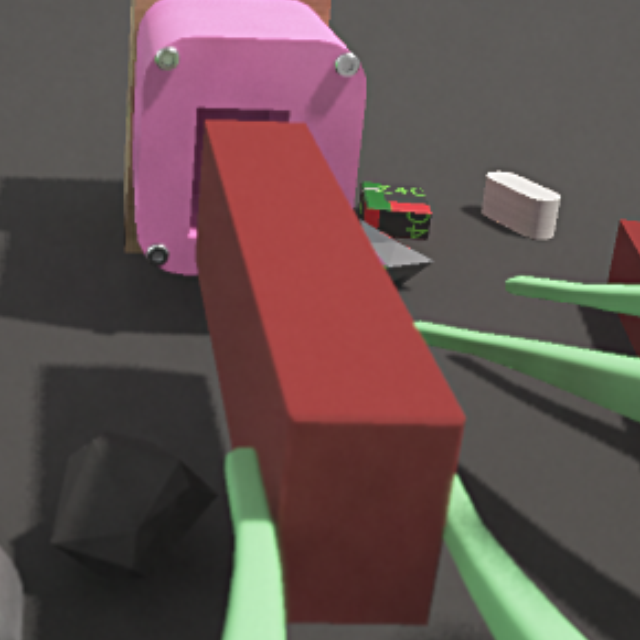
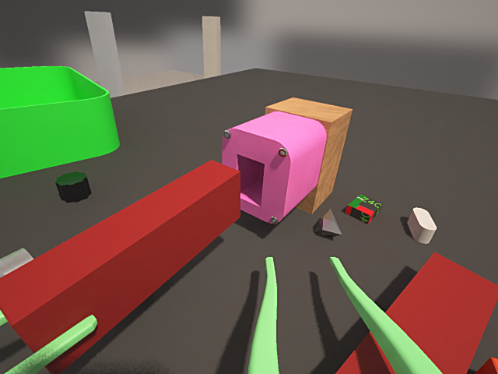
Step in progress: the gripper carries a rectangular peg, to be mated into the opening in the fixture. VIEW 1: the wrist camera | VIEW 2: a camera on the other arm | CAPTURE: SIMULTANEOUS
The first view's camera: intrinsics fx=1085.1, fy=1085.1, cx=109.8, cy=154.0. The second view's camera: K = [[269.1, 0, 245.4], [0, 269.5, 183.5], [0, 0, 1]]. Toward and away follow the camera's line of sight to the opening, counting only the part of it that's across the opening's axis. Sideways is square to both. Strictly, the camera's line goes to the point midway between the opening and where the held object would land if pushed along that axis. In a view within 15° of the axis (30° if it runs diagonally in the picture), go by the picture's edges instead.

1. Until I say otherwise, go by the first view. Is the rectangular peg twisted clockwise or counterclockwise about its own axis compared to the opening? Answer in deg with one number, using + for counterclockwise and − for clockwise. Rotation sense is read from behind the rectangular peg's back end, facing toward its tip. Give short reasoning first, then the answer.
Across its tip, its midline runs from (202, 189) to (294, 191)
Matched to the opening, that would run from (202, 189) to (294, 191)
So it's rolled about 0°
Final answer: 0
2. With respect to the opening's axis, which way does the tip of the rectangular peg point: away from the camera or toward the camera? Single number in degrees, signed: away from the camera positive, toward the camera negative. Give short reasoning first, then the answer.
If it were straight, the rectangular peg would be seen about 22° from end-on
It's seen about 25° from end-on
Its back end leans 25 - 22 = 3° away from the camera, so its tip points toward the camera
Final answer: -3
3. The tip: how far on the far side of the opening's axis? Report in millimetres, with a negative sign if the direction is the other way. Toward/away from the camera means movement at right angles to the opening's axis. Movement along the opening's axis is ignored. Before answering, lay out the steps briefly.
The first view: tip at (248, 190), opening at (238, 175)
The second view: tip at (226, 188), opening at (249, 181)
Let g be the gap along the axis, d the offset away from the first view's camera, and s the offset to the right in the first view
s ≈ 1.0 mm
In the first view it looks 4.0 mm out along the axis: 0.35 g + 0.94 d = 4.0
In the second view it looks 13.9 mm out along the axis: 0.7 g + 0.29 d - 0.65 s = 13.9
Solving: g = 22.5 mm, d = -4.1 mm
Final answer: -4.1
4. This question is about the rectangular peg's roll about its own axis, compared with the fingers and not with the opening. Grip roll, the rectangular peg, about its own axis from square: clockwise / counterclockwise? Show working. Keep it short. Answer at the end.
Across its tip, its midline runs from (202, 189) to (294, 191)
Square in the fingers, that would run from (202, 191) to (294, 190)
So it's rolled about 2° clockwise
Final answer: clockwise
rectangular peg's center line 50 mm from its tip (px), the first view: (286, 301)
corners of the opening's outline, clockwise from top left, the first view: (197, 107), (290, 110), (278, 240), (189, 237)
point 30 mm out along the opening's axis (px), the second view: (219, 200)
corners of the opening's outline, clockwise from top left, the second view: (236, 153), (264, 163), (260, 207), (235, 195)
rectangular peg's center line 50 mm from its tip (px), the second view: (161, 234)
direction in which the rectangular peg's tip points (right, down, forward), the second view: [0.58, -0.44, 0.68]
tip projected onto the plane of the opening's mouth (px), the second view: (248, 175)
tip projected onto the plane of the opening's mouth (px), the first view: (237, 158)
